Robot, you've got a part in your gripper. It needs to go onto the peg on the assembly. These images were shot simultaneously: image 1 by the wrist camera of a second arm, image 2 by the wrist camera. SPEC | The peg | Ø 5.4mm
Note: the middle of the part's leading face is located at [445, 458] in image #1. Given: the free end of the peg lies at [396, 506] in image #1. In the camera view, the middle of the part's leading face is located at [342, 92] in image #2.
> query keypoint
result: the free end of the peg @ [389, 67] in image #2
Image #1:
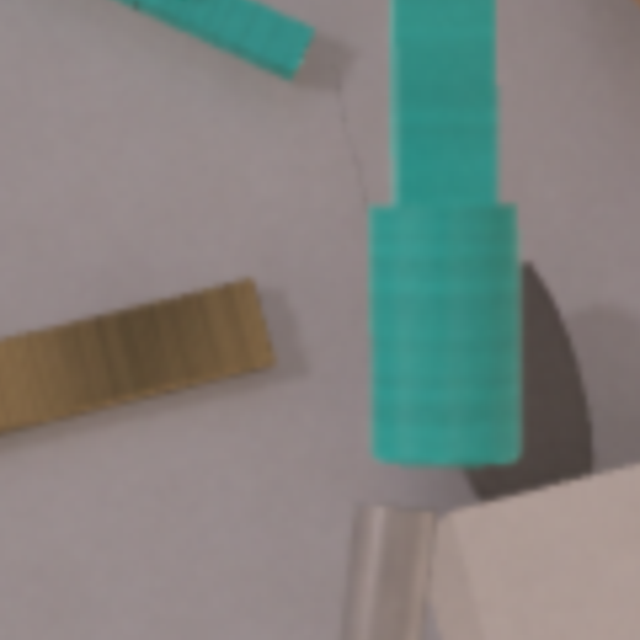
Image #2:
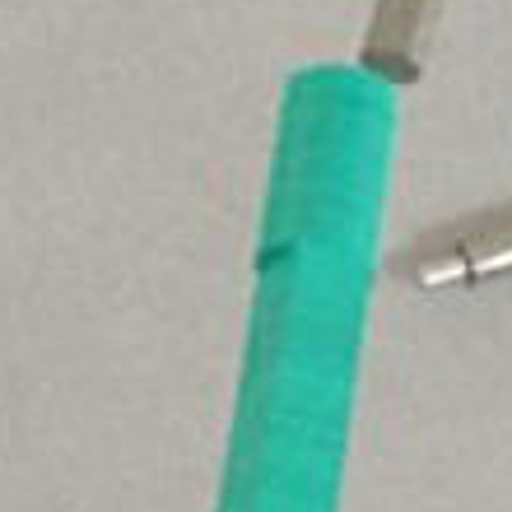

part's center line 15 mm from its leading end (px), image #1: [443, 225]
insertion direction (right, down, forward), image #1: [-0.12, 0.99, -0.04]
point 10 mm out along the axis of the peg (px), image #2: [355, 171]
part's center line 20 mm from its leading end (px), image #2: [307, 315]
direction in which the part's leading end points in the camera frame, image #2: [0.17, -0.88, 0.43]
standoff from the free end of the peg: 3.4 mm
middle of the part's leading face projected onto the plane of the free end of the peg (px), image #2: [353, 58]
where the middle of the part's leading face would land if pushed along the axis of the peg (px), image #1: [439, 510]
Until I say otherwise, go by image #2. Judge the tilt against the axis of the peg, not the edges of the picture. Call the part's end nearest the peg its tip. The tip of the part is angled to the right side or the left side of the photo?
It is angled to the left side.
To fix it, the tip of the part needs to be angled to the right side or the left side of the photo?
It needs to be angled to the right side.
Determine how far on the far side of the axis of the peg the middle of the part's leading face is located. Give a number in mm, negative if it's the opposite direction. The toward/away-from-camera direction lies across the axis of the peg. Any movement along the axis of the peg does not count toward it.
0.5
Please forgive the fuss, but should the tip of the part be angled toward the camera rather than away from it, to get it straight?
Yes
